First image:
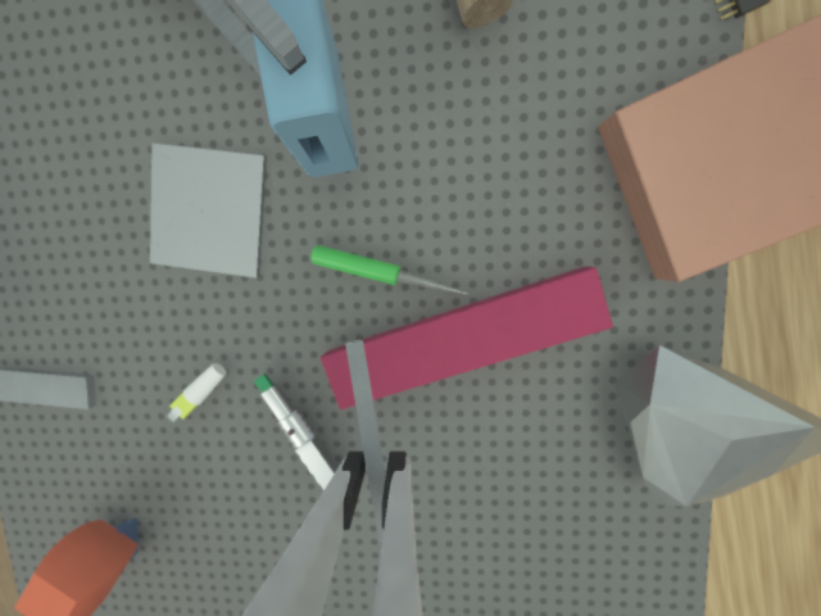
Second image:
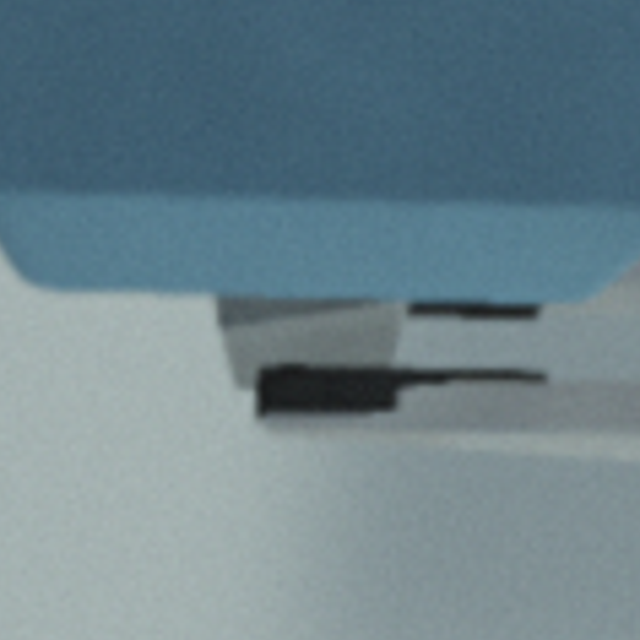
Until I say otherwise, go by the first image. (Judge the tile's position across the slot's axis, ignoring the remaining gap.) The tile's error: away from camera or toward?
Toward the camera.
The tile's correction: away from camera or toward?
Away from the camera.
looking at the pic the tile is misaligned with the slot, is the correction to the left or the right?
to the left
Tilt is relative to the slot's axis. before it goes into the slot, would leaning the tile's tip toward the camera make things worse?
no
